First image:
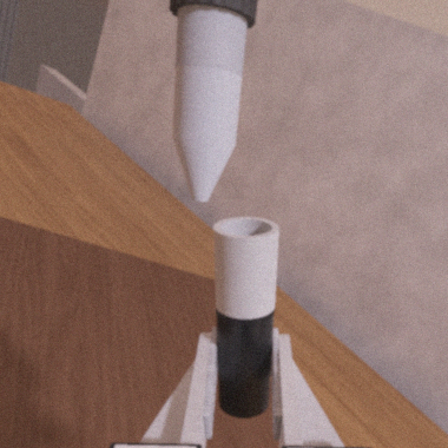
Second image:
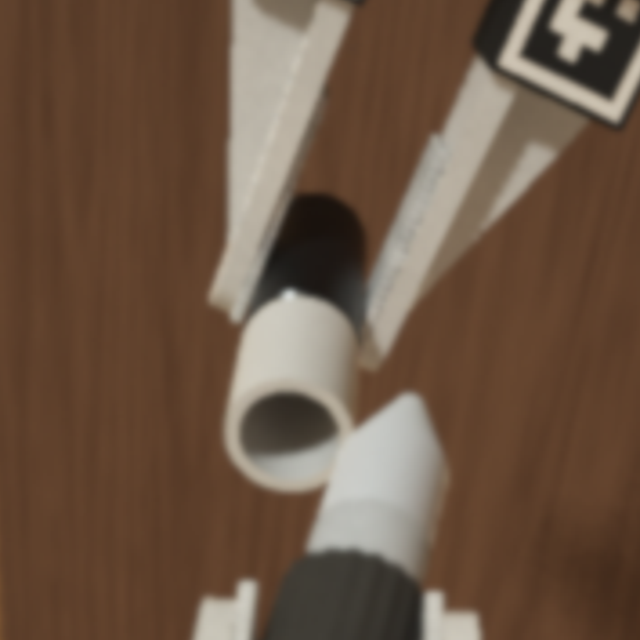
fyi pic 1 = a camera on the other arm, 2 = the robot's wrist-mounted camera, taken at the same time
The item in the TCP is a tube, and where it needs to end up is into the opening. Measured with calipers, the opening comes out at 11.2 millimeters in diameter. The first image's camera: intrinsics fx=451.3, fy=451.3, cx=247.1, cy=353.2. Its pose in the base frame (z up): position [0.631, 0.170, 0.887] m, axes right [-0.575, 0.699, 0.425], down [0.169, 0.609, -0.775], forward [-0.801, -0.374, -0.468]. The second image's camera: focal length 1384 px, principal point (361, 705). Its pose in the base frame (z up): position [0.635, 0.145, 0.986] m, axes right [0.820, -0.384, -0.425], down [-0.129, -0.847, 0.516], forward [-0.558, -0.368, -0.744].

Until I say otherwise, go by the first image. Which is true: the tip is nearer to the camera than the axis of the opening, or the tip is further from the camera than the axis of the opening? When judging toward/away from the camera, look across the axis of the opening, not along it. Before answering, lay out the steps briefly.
The first image: tip at (199, 200), opening at (246, 226)
The second image: tip at (411, 405), opening at (289, 436)
Let g be the gap along the axis, d the offset away from the first image's camera, and s the offset to the right in the first image
s ≈ -8.9 mm
In the first image it looks 4.4 mm out along the axis: 0.95 g + 0.31 d + 0.01 s = 4.4
In the second image it looks -4.7 mm out along the axis: 0.53 g + 0.83 d - 0.17 s = -4.7
Solving: g = 9.1 mm, d = -13.3 mm
Answer: nearer
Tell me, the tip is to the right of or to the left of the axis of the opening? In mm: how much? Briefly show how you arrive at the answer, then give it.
Tip at (199, 200), opening at (246, 226)
Gap along the axis ≈ 9.1 mm
Pushed straight in, it lands at (201, 250)
Its miss has a component of 44.4 px to the left
Scale that way ≈ 4.98 px/mm
Offset = 44.4 / 4.98 = 8.9 mm
Answer: left, 8.9 mm
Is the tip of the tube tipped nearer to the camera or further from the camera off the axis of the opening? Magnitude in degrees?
nearer, 11°
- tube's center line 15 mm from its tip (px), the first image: (206, 104)
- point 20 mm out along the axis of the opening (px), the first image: (247, 122)
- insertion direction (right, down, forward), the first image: [-0.01, 0.83, 0.56]
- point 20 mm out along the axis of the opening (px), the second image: (274, 546)
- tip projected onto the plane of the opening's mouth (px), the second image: (411, 359)
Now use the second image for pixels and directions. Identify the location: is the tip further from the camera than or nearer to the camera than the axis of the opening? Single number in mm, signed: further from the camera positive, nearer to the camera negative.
-10.4
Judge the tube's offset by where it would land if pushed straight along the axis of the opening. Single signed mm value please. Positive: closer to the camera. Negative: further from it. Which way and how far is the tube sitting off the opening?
10.4
